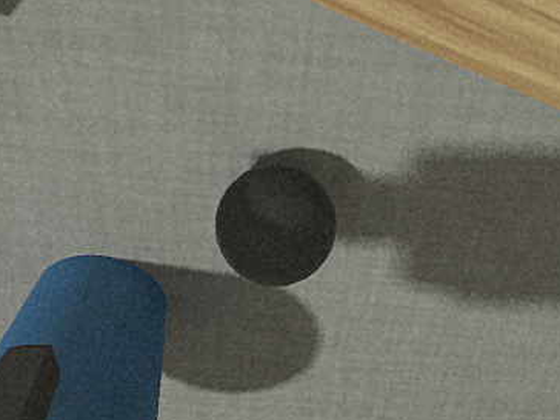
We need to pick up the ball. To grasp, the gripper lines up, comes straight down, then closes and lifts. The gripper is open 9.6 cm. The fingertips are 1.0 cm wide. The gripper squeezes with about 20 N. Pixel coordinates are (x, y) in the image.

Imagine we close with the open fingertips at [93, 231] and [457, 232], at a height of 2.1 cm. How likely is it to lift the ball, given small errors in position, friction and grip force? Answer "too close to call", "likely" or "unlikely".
too close to call
